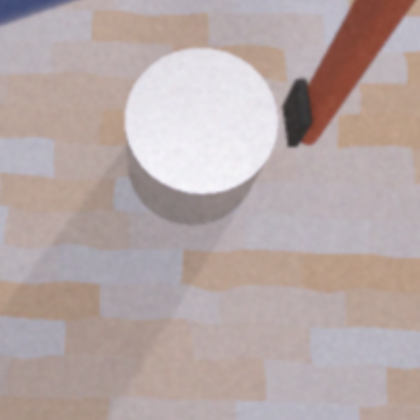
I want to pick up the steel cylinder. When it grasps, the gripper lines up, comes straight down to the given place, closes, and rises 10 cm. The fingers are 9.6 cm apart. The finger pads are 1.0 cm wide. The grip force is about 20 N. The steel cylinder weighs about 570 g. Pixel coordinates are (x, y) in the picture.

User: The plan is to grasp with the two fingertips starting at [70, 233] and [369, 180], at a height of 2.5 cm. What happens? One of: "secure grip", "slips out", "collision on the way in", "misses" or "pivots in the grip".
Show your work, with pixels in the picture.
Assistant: Way in: clear.
The fingers overlap it by 2.0 cm from their tips.
They meet a corner or a slope.
That's too steep for friction to hold.
Answer: slips out
